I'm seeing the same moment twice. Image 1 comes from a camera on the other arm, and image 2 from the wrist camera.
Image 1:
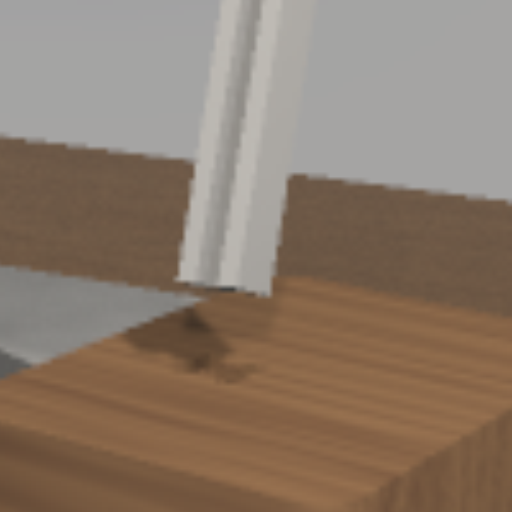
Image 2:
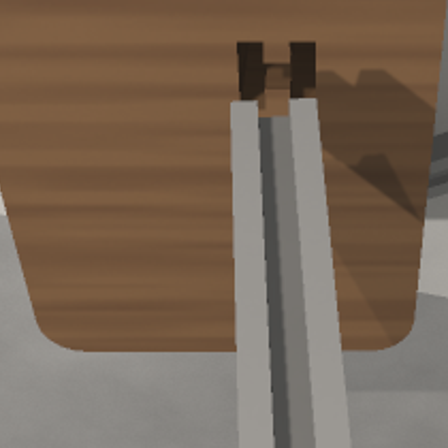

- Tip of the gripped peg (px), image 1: (223, 288)
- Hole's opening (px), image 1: (219, 368)
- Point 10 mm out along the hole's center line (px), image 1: (222, 310)
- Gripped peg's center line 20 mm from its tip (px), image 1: (242, 167)
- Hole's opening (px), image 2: (277, 76)
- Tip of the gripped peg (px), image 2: (274, 126)
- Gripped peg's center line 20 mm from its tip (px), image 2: (282, 256)
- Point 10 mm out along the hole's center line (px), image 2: (274, 112)
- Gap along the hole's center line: 0.014 m
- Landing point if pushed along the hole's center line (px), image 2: (277, 76)
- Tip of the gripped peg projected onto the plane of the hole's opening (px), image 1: (219, 368)

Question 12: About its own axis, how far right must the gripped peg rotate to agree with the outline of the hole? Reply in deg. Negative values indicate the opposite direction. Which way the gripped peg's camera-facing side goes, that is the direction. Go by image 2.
0

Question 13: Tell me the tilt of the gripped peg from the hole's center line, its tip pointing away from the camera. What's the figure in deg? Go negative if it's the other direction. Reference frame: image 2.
-19

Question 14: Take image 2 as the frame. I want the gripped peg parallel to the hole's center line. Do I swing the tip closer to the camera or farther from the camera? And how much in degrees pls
19 deg farther

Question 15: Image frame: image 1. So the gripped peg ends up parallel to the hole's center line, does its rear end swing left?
Yes

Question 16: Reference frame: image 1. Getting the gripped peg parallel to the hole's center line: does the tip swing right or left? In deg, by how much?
6 deg right

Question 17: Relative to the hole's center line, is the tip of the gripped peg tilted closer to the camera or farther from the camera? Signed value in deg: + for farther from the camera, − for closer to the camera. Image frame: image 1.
-19
